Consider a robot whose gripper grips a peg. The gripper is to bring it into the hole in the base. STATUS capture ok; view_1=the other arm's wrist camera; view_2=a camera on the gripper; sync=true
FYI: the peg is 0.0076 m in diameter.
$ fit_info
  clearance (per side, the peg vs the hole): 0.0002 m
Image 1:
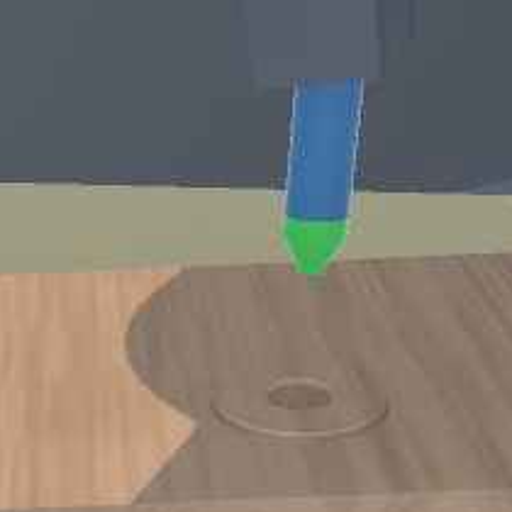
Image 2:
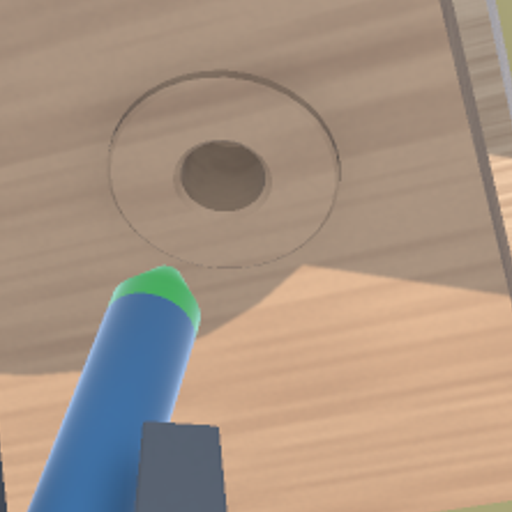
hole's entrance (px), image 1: (299,393)
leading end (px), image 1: (310,272)
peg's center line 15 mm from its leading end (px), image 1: (323,144)
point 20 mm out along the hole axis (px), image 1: (307,237)
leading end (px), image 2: (167,277)
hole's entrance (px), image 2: (222,181)
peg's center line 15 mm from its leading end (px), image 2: (125,396)
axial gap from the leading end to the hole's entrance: 14 mm
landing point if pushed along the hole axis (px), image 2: (182,179)
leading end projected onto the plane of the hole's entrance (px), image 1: (304,381)
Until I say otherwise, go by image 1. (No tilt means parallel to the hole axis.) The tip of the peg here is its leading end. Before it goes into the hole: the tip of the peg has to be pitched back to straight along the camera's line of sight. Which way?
Away from the lens
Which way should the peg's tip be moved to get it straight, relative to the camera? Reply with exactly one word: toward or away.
away
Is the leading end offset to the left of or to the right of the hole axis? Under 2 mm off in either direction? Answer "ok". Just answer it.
ok
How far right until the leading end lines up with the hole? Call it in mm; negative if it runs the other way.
-1
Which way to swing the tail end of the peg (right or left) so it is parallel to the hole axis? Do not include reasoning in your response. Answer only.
left
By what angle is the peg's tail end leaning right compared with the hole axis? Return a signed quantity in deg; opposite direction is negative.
3
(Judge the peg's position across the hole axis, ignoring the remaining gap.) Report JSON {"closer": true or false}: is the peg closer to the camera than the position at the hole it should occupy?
{"closer": false}
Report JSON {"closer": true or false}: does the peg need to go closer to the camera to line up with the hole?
{"closer": true}
